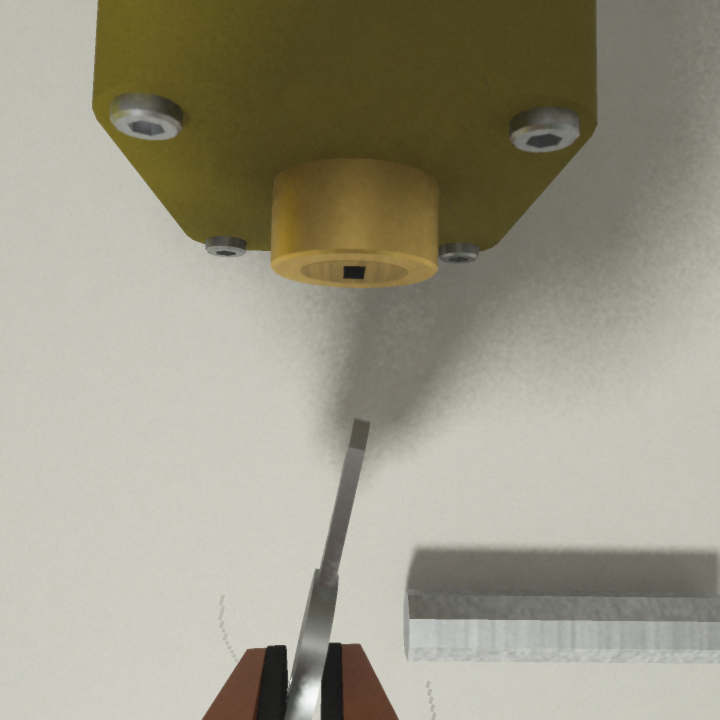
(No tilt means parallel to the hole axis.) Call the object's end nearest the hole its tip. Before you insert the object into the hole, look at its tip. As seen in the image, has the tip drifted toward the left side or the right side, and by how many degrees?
The right side, 11 degrees
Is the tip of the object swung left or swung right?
It's swung right.
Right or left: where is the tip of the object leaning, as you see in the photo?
right
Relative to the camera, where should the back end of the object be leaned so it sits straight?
Toward the camera
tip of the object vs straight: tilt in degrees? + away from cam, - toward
-7°
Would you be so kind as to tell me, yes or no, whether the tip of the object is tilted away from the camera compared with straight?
No
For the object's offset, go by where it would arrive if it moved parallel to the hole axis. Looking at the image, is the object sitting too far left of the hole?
No
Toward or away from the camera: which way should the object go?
Toward the camera
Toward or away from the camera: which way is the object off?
Away from the camera
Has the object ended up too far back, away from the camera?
Yes
